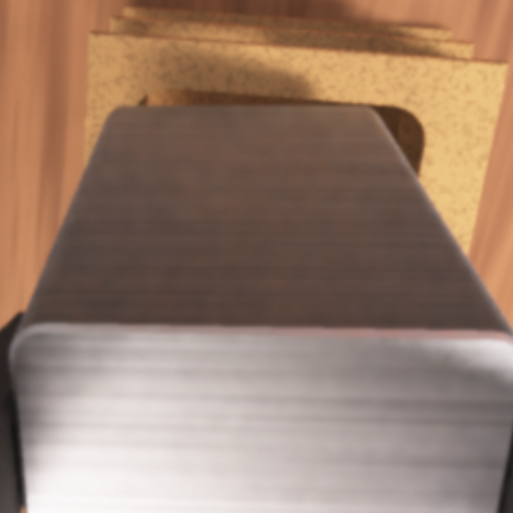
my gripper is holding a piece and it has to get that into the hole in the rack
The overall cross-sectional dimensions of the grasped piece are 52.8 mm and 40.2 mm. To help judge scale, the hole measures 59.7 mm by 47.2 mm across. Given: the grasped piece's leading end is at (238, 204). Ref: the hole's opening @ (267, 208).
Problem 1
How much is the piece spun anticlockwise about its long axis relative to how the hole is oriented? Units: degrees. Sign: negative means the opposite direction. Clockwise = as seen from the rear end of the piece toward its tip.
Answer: 4.0

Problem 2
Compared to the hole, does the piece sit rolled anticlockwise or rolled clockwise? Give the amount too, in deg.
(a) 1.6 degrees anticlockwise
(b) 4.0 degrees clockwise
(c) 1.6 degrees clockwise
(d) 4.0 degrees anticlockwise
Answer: d

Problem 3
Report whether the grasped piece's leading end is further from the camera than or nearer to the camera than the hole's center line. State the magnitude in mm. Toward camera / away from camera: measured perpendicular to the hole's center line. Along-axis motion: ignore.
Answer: nearer, 4.2 mm

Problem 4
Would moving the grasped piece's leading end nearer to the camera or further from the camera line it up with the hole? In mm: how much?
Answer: further, 4.2 mm

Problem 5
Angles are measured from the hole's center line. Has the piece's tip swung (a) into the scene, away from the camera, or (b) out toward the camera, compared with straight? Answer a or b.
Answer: b

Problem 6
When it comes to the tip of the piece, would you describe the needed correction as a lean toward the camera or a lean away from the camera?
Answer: Away

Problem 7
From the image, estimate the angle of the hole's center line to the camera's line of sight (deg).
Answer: 17.6 degrees

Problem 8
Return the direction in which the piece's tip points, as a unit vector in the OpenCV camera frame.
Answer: [0.07, -0.44, 0.90]

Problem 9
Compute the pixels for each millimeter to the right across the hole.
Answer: 4.8

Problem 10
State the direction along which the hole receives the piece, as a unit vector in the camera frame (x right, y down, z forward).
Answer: [0.11, -0.39, 0.92]

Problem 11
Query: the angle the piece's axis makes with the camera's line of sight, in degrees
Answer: 20.5 degrees

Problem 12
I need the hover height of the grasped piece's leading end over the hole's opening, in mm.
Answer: 10.0 mm

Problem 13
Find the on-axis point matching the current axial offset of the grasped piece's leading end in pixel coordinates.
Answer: (268, 223)

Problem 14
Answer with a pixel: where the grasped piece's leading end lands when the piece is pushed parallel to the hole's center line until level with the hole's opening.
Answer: (239, 190)

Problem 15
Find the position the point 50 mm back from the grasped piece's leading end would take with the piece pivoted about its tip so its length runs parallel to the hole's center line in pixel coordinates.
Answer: (233, 304)

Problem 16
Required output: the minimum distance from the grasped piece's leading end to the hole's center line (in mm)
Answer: 7.2 mm
